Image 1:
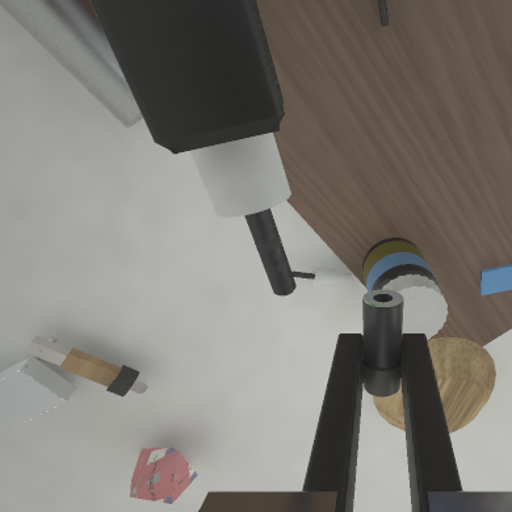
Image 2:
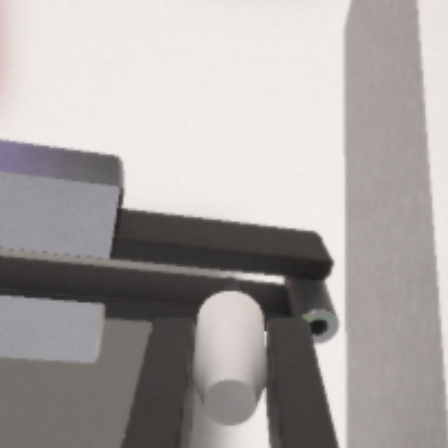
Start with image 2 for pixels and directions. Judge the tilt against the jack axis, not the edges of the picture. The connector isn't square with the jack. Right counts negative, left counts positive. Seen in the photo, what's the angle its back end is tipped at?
2°

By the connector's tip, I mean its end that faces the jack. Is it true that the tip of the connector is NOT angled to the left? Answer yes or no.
yes

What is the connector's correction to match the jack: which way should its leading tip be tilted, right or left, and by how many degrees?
Left, 2 degrees

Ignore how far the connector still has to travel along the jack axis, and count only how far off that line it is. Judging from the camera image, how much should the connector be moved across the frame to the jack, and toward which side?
14 mm toward the right

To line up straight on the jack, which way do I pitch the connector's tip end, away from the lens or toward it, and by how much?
Toward the lens, 12°

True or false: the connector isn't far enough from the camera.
True
